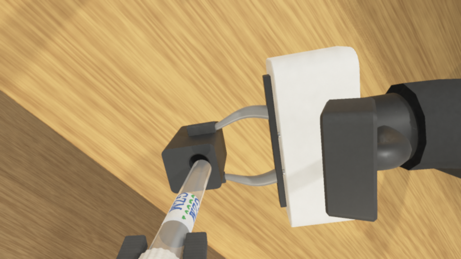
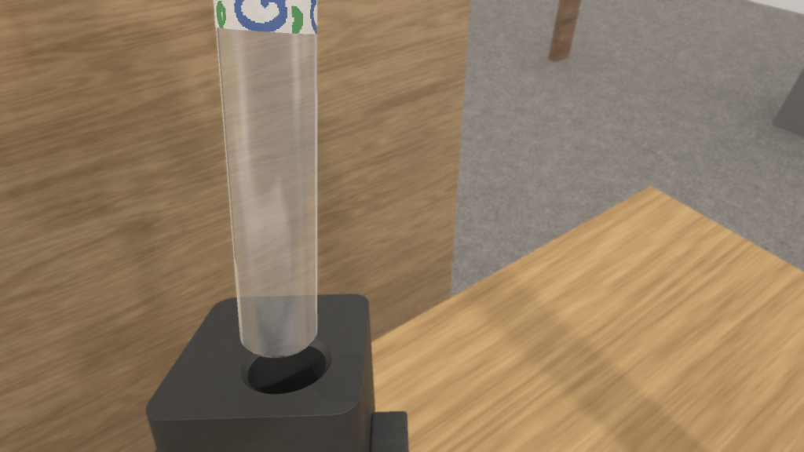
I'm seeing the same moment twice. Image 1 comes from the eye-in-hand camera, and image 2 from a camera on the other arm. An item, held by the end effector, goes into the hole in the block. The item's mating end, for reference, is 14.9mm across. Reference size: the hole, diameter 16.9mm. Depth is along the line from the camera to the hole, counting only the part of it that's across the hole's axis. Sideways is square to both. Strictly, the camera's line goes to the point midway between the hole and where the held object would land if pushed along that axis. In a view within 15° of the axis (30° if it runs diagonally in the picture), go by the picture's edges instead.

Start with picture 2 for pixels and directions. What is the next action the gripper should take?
Swing the item's tail end 5° to the left and 3° further from the camera, pivoting on its tip. Shift the item 1 mm to the right and 5 mm further from the camera. Then slide it straight in.
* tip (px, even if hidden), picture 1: (202, 168)
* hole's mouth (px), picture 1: (198, 164)
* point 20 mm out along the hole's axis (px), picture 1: (194, 175)
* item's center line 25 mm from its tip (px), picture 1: (196, 181)
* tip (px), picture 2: (279, 336)
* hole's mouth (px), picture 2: (286, 362)
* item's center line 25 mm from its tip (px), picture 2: (275, 220)
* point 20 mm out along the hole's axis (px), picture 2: (275, 281)
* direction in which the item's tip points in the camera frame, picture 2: [-0.07, 0.92, 0.38]
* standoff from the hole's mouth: 10 mm
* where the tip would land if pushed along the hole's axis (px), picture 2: (285, 377)
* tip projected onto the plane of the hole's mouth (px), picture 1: (204, 162)
